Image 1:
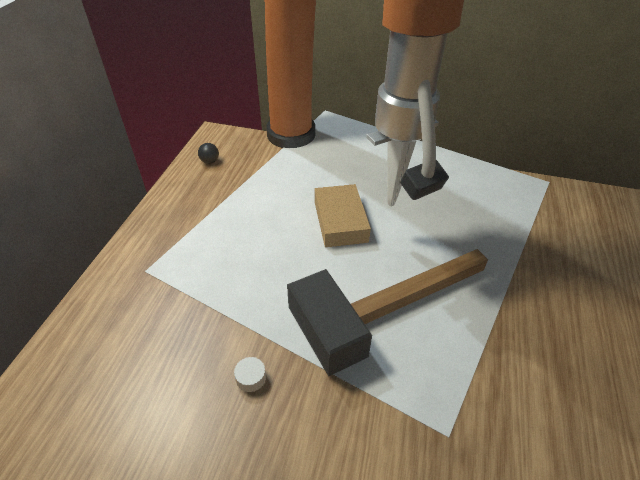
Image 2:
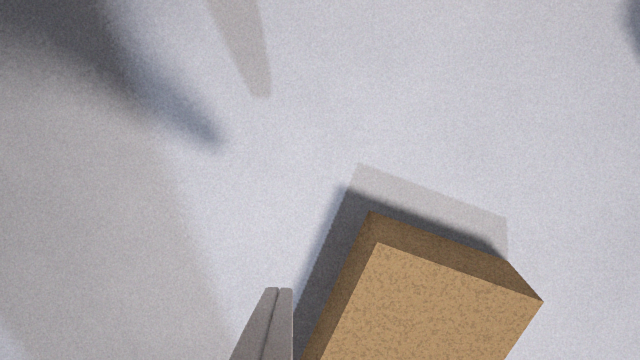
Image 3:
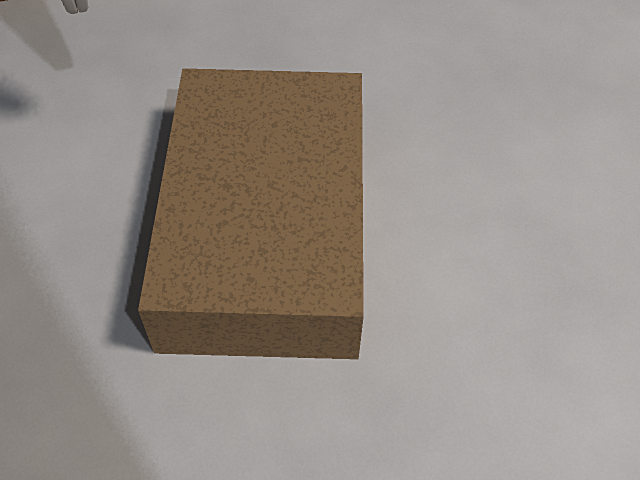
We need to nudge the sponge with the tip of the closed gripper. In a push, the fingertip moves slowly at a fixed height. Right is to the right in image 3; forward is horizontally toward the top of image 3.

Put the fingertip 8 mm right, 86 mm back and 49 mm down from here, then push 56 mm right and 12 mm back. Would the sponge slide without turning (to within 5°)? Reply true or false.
false
